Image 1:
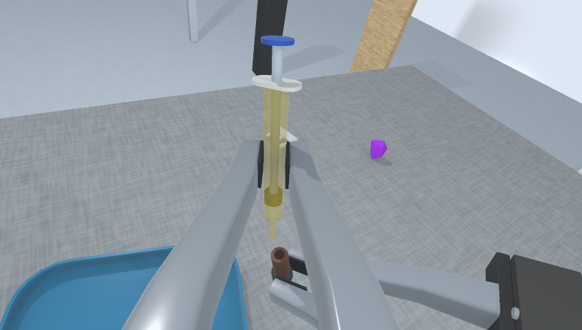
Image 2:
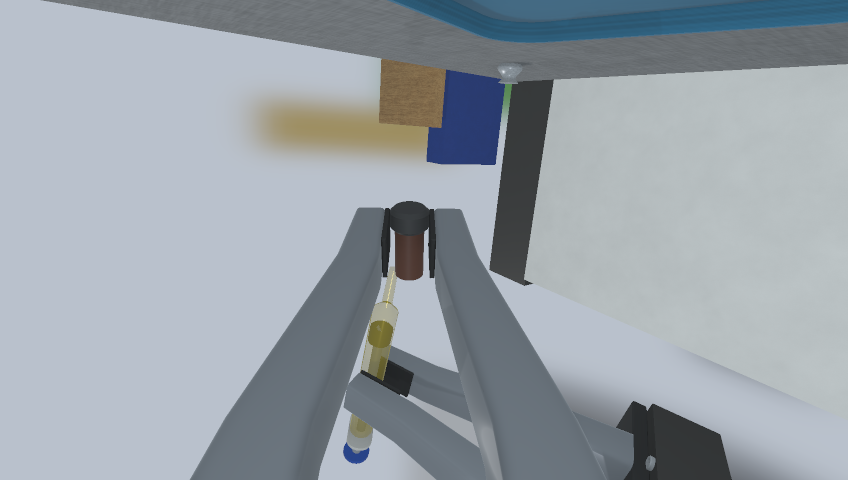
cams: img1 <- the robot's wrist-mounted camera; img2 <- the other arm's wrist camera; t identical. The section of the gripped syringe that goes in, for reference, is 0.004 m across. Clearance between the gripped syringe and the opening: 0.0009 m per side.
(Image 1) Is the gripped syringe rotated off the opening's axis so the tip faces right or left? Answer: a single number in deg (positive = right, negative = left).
-8
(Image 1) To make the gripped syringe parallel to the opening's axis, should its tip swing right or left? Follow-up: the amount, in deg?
Right, 8°
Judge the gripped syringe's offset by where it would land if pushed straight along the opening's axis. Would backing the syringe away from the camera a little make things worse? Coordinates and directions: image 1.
Yes
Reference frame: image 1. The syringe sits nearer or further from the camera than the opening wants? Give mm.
Further, 8.5 mm.
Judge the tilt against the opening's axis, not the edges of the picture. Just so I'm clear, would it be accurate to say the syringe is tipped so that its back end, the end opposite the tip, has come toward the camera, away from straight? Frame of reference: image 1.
No
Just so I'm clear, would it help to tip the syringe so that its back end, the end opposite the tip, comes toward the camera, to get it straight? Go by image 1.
Yes
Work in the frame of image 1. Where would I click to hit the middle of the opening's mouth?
(279, 254)
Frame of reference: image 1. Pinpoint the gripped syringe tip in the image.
(272, 239)
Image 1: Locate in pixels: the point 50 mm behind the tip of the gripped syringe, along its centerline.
(274, 161)
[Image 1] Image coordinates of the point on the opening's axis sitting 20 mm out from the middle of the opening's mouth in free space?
(276, 232)
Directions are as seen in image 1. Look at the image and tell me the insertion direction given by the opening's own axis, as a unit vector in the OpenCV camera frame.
[0.06, 0.74, 0.67]
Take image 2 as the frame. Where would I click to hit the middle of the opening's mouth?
(409, 272)
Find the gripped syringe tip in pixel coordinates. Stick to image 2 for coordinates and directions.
(394, 268)
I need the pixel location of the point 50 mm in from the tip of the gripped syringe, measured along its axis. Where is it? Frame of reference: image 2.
(372, 371)
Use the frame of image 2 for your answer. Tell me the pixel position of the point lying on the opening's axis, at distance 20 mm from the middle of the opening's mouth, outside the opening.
(408, 319)
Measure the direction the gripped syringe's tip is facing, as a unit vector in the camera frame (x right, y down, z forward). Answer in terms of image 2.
[0.20, -0.87, -0.46]
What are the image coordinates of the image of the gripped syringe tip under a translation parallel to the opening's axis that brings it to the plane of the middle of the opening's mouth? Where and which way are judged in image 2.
(393, 261)
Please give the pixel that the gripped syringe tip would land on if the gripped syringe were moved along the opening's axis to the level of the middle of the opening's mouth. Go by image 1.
(272, 242)
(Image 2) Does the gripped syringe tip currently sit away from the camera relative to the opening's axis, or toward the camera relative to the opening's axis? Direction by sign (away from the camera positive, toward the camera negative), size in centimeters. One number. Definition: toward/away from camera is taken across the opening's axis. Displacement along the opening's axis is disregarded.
+0.72
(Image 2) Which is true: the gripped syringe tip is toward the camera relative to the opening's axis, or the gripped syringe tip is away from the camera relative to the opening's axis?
Away
